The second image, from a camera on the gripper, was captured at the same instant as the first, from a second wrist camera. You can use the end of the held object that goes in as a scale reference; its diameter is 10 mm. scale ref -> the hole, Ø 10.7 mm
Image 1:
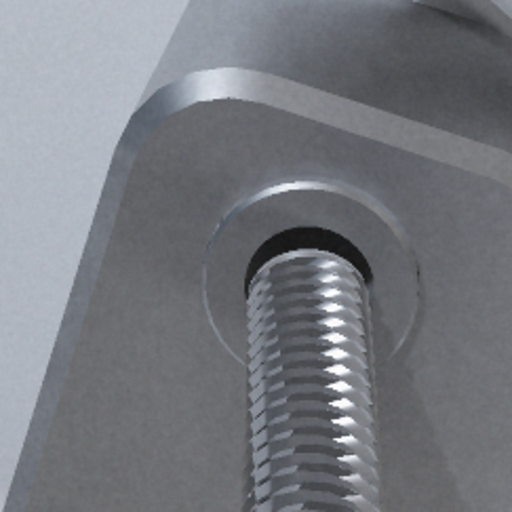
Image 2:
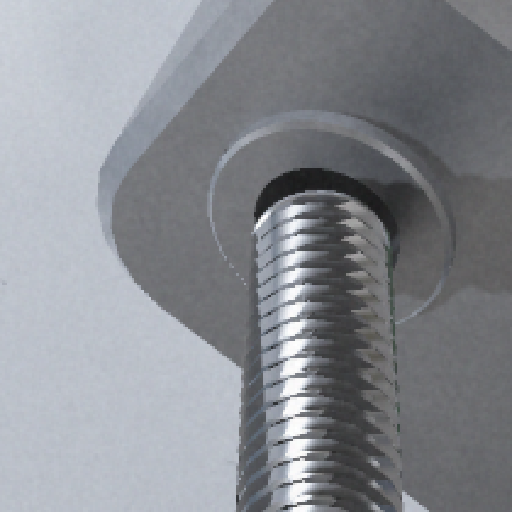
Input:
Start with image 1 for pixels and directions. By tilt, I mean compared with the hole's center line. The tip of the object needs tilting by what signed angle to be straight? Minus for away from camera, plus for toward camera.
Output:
-14°

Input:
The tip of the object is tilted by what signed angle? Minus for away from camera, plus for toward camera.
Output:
+14°

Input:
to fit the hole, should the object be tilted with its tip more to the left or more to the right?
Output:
right
